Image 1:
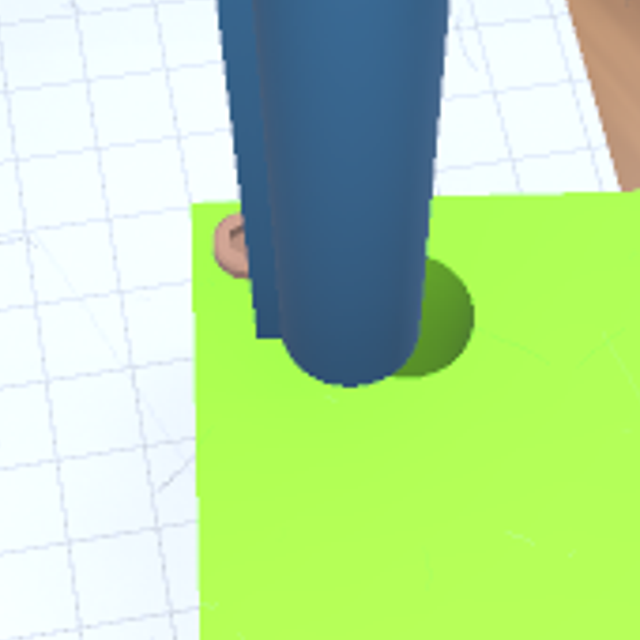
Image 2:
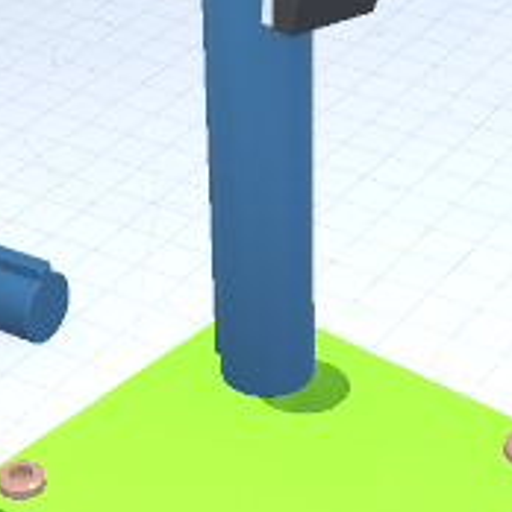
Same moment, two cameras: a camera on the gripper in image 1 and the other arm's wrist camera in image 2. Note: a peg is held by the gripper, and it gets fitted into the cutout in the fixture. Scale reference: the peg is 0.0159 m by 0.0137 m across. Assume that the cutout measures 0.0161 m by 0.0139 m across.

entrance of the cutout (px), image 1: [404, 314]
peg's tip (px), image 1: [350, 324]
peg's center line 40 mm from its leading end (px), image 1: [350, 76]
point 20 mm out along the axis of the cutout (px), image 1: [422, 209]
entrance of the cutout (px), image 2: [302, 385]
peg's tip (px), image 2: [267, 372]
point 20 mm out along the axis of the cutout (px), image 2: [304, 271]
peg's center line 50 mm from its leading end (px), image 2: [261, 63]
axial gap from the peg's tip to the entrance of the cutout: 0.6 mm
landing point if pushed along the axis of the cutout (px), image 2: [267, 375]
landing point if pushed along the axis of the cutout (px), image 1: [349, 327]
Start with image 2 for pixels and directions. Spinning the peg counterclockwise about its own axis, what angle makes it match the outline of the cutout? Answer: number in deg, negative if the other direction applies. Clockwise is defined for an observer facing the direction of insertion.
4.2
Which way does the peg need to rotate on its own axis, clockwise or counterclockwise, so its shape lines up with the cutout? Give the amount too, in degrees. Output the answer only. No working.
counterclockwise, 4.2°
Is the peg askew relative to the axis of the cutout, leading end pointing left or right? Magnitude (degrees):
right, 1.5°
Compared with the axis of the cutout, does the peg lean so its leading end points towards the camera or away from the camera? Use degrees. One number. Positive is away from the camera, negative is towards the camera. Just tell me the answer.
-2.1
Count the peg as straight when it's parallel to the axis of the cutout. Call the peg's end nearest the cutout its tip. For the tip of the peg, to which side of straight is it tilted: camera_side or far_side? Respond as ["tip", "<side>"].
["tip", "camera_side"]
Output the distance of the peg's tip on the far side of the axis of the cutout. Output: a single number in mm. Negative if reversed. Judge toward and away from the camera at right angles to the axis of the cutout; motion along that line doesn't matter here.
2.4
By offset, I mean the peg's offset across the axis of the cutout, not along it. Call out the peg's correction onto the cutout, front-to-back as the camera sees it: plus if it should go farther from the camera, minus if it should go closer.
-2.4 mm
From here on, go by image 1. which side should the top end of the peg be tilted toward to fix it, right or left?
right
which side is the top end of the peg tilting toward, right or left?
left
